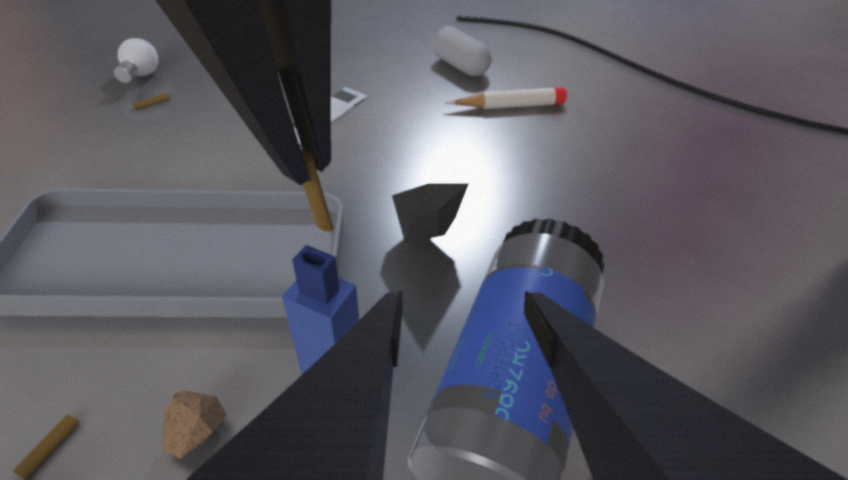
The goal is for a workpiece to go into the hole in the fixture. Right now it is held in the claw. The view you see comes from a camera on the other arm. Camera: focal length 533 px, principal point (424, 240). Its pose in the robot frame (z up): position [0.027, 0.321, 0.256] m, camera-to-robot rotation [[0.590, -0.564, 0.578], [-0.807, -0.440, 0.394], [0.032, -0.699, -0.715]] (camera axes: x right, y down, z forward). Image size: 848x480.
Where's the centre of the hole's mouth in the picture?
(313, 257)

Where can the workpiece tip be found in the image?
(324, 225)

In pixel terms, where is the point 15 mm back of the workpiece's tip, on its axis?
(313, 191)

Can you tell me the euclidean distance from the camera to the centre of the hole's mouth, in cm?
17.4 cm

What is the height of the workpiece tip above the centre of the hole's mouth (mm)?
4 mm

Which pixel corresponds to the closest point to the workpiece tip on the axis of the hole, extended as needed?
(312, 249)

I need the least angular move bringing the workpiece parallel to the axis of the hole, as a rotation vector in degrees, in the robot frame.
[4, 6, 0]

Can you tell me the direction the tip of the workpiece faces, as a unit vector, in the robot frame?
[0.10, -0.07, -0.99]

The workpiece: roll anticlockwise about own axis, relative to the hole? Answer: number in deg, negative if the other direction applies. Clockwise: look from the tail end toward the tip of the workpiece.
-15

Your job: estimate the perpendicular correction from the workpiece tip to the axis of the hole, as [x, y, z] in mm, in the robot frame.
[-10.3, -4.6, 0.0]

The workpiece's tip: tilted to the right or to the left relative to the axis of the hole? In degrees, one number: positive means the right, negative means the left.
7

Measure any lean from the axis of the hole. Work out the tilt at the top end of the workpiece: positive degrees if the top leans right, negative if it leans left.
-7°

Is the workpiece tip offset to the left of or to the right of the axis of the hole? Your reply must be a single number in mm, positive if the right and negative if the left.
5

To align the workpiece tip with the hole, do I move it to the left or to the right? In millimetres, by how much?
left, 5 mm

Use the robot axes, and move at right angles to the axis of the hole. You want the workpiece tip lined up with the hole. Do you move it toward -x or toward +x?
-x

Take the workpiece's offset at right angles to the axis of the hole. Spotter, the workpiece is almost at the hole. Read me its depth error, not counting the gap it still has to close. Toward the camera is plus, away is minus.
-10 mm

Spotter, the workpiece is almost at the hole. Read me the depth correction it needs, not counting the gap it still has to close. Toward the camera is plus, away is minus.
+10 mm

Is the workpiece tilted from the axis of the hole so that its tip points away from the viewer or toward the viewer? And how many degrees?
0°

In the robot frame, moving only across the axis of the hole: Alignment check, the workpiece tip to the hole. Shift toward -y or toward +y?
-y
